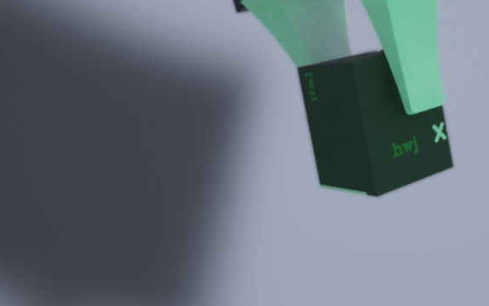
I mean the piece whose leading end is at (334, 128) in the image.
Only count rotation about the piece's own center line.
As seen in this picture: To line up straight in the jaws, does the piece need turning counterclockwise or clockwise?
Counterclockwise

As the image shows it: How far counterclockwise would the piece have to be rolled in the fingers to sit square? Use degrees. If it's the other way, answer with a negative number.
10.8

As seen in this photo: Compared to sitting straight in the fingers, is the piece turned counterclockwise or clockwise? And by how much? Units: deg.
Clockwise, 10.8 deg
